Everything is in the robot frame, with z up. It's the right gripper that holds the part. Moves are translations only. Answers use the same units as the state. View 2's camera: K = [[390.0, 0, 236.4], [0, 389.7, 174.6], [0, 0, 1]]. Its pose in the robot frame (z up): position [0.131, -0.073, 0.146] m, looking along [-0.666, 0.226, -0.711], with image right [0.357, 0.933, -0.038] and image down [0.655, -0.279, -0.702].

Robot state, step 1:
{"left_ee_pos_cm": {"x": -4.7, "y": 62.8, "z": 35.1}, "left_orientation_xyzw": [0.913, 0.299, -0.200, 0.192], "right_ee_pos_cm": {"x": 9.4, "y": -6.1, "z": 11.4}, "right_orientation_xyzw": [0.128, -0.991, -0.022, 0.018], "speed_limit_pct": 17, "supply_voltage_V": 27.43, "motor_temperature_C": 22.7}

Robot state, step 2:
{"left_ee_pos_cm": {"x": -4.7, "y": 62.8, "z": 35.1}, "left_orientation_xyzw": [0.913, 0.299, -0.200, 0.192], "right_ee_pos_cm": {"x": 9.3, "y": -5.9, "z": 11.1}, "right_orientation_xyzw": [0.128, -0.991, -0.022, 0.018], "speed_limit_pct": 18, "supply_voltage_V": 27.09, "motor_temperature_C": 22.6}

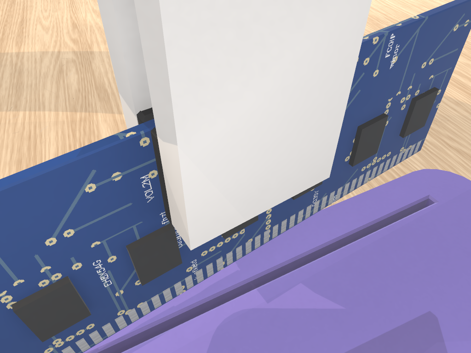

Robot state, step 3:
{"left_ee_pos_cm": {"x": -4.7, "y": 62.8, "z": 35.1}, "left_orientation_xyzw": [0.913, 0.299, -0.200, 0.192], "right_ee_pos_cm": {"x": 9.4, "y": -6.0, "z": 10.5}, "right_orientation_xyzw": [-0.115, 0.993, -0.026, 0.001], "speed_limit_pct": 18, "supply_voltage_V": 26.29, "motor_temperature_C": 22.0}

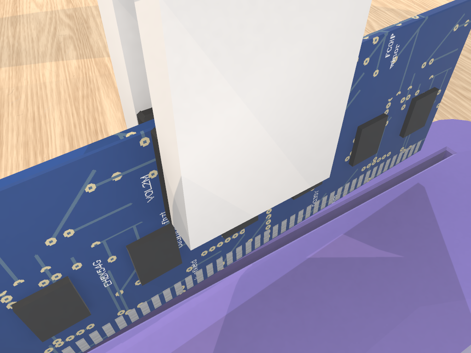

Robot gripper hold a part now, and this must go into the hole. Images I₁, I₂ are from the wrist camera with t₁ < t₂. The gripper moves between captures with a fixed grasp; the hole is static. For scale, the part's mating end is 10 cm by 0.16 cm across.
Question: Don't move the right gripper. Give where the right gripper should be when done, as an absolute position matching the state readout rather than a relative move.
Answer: {"x": 9.4, "y": -6.0, "z": 10.5}
